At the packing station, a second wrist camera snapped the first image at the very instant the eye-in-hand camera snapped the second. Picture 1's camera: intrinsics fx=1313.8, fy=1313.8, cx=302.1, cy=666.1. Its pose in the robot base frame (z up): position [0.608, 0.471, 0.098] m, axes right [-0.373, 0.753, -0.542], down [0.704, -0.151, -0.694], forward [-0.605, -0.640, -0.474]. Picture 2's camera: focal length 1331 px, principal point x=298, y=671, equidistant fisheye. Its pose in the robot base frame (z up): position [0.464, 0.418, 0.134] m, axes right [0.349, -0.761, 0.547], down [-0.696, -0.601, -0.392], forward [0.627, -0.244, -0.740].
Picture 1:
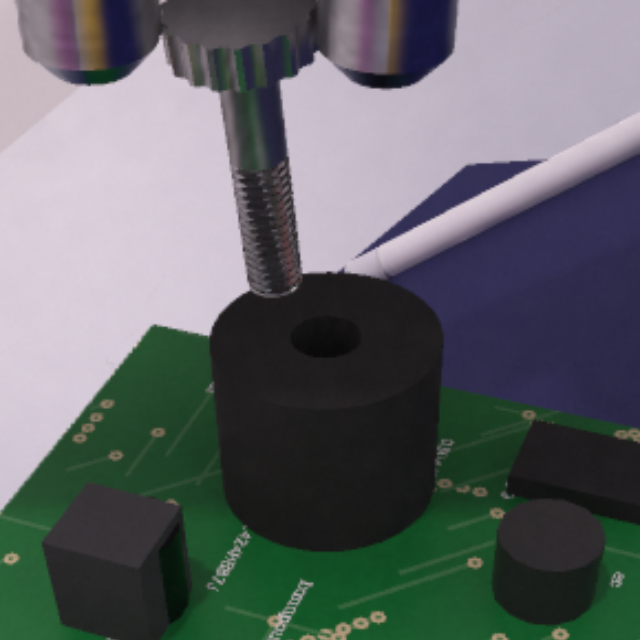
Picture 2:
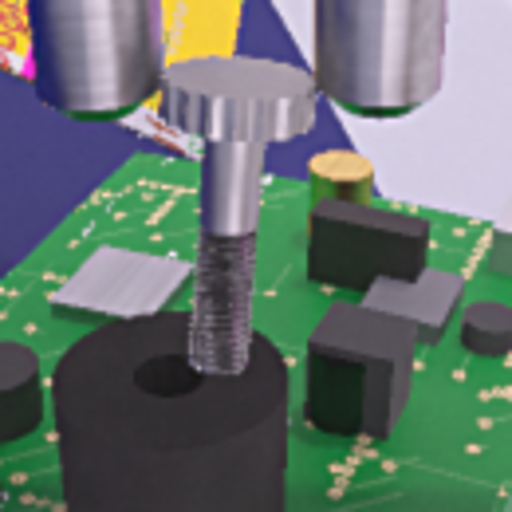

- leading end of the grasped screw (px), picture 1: x=275, y=281
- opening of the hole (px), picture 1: x=326, y=336
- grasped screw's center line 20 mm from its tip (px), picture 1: x=239, y=9
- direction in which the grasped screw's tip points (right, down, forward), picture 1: [0.09, 0.57, 0.82]
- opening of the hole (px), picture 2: x=169, y=375
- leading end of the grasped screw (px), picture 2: x=218, y=362
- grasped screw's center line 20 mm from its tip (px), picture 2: x=238, y=81
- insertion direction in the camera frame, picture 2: [-0.03, 0.66, 0.75]
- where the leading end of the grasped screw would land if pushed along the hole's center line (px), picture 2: x=219, y=397
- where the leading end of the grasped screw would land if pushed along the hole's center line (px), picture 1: x=277, y=317

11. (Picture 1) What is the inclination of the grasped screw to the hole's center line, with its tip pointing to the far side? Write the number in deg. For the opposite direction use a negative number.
6

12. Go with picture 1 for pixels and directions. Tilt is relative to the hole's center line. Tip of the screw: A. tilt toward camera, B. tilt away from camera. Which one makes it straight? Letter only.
A

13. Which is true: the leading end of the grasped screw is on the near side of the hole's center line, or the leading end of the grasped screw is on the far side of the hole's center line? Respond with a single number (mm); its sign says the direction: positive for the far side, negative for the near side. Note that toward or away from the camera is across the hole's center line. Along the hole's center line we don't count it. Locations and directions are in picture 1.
2.7

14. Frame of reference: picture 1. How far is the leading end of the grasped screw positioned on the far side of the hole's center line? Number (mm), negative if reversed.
2.7

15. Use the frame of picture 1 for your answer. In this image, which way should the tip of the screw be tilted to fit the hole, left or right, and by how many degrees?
Left, 4 degrees

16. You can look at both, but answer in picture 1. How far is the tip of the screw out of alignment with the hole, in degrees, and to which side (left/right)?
4 degrees, right

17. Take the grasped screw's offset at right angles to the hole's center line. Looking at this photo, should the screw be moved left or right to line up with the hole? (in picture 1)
It should be moved right.
